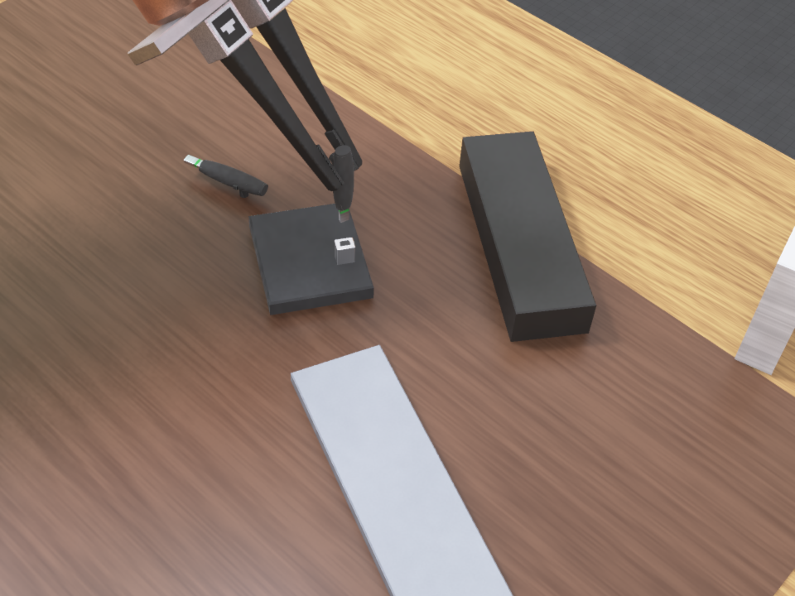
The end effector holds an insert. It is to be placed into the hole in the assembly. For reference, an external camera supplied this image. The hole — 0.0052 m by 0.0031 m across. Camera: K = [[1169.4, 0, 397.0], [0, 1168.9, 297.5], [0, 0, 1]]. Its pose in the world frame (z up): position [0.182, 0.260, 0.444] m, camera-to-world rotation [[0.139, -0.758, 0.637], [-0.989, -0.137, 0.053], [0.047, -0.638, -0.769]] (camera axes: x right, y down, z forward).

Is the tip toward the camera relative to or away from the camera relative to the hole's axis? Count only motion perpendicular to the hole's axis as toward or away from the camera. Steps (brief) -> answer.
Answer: Tip at [343, 219], hole at [344, 243]
Gap along the axis ≈ 12.0 mm
Pushed straight in, it lands at [343, 237]
Its miss has a component of 5.7 px away from the camera
Scale that way ≈ 1.6 px/mm
Offset = 5.7 / 1.6 = 3.6 mm
Answer: Away

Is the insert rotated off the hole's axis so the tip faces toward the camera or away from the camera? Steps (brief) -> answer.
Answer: Tip at [343, 219]
30 mm back along its center line: [343, 174]
If it were straight, that would be at [344, 172]
The difference has a component of 2.7 px toward the camera
At about 1.61 px/mm, that's 2.7 / 1.61 = 1.7 mm
Its back end leans asin(1.7 / 30) = 3° that way, so its tip points away from the camera
Answer: Away

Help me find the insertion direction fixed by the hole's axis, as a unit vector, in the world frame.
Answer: [0.00, 0.00, -1.00]

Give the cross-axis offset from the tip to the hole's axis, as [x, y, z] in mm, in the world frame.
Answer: [-3.4, -1.3, 0.0]

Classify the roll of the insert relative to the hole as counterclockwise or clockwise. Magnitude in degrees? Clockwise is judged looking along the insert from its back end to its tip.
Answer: Can't tell exactly from this view: somewhere between 8° clockwise and 24° counterclockwise. I'd look again from closer, or from another side.

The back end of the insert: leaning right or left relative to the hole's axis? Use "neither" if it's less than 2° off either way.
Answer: neither

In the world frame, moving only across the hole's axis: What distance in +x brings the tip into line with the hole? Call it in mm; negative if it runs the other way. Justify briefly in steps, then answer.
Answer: Move right ≈ 0.7 mm, along [0.16, -0.99, 0.00]
Move away from the camera ≈ -3.5 mm, along [0.99, 0.16, 0.00]
x: 0.7 × 0.16 + -3.5 × 0.99 = -3.4 mm
Answer: -3.4
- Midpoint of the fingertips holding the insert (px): [346, 177]
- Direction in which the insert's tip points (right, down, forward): [-0.03, 0.59, 0.80]
